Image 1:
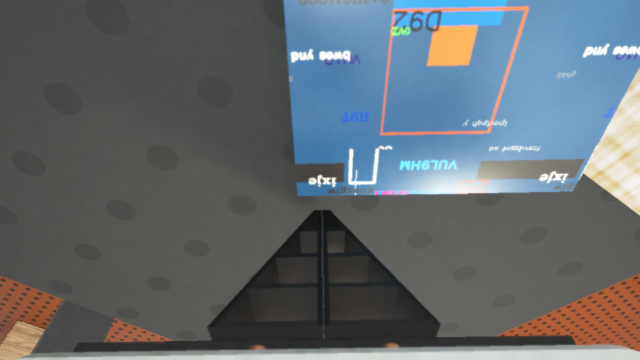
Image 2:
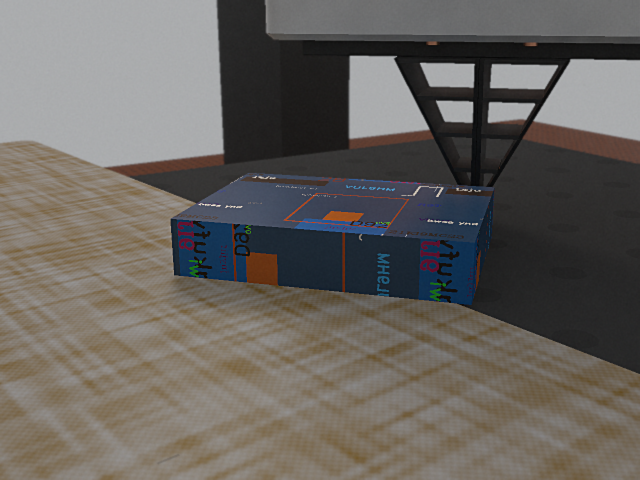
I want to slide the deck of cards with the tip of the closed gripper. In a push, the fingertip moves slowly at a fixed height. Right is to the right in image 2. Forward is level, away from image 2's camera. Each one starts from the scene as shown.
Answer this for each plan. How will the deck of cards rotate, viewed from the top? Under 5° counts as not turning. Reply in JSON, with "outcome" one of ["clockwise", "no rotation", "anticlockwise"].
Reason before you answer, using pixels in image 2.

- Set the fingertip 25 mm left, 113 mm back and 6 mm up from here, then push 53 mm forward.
Center of mass: (343, 228)
Path: (463, 286) to (436, 226)
Looking along the push, its line passes 29 mm right of the center of mass.
Pushing on the right turns it counterclockwise.
Answer: {"outcome": "anticlockwise"}

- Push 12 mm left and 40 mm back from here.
Center of mass: (343, 228)
Path: (476, 197) to (463, 226)
Looking along the push, its line passes 39 mm left of the center of mass.
Pushing on the left turns it clockwise.
Answer: {"outcome": "clockwise"}

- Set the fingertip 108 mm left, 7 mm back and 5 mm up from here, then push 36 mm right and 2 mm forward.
Center of mass: (343, 228)
Path: (196, 192) to (291, 189)
Looking along the push, its line passes 41 mm left of the center of mass.
Pushing on the left turns it clockwise.
Answer: {"outcome": "clockwise"}

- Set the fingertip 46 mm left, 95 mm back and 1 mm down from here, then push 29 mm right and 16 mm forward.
Center of mass: (343, 228)
Path: (377, 287) to (470, 267)
Looking along the push, its line passes 49 mm right of the center of mass.
Pushing on the right turns it counterclockwise.
Answer: {"outcome": "anticlockwise"}

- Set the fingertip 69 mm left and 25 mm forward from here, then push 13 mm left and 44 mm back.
Center of mass: (343, 228)
Path: (300, 182) to (262, 210)
Looking along the push, its line passes 35 mm right of the center of mass.
Pushing on the right turns it counterclockwise.
Answer: {"outcome": "anticlockwise"}

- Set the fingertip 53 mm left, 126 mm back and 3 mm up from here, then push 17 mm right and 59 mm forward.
Center of mass: (343, 228)
Path: (354, 321) to (403, 244)
Looking along the push, its line passes 24 mm right of the center of mass.
Pushing on the right turns it counterclockwise.
Answer: {"outcome": "anticlockwise"}

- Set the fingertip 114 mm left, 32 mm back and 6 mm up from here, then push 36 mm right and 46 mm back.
Center of mass: (343, 228)
Path: (169, 207) to (261, 248)
Looking along the push, its line passes 41 mm right of the center of mass.
Pushing on the right turns it counterclockwise.
Answer: {"outcome": "anticlockwise"}
